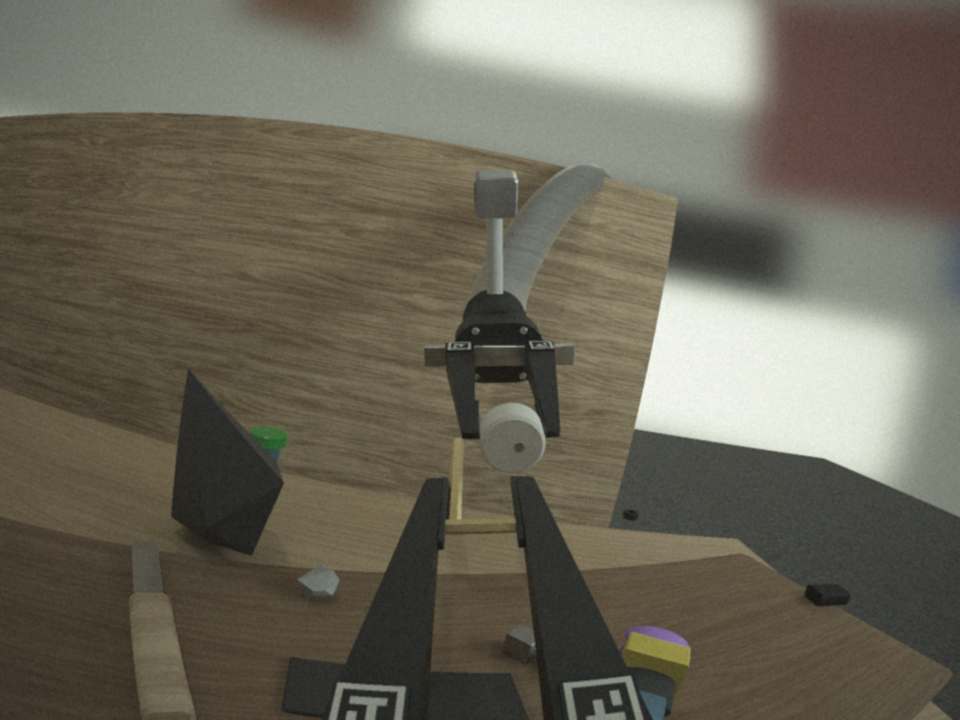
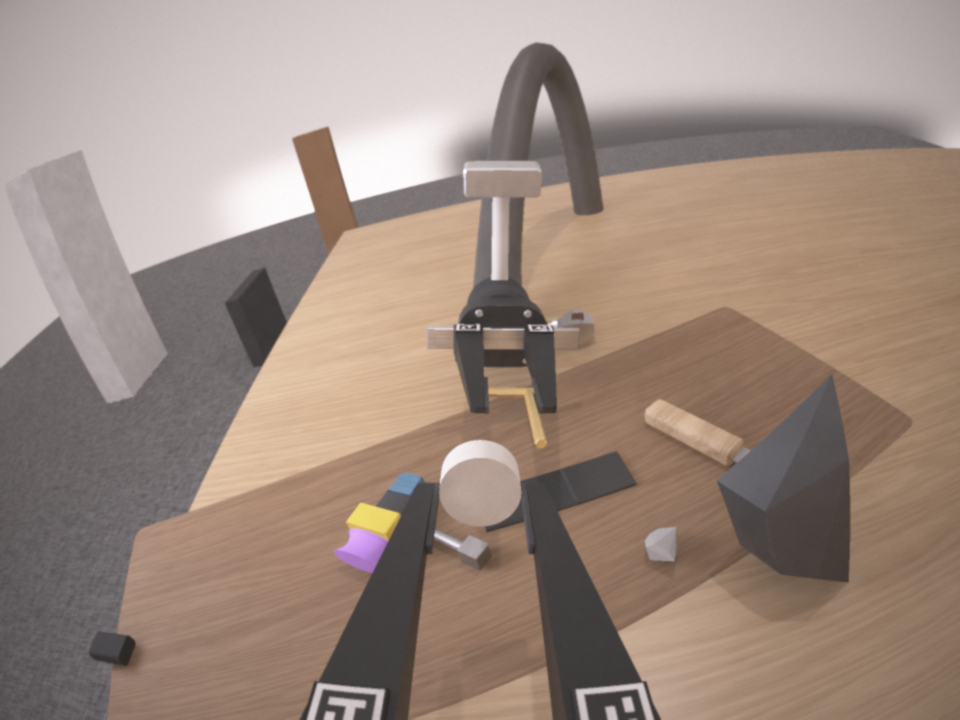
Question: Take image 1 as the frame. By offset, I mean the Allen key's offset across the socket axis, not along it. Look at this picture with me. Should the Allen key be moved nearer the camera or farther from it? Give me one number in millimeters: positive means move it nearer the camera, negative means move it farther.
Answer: -10.3 mm
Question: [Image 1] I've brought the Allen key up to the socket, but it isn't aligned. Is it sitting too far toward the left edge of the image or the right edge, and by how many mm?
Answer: The left edge, 27.8 mm
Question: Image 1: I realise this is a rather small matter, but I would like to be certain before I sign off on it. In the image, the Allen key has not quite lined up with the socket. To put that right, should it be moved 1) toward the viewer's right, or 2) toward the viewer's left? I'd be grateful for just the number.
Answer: 1
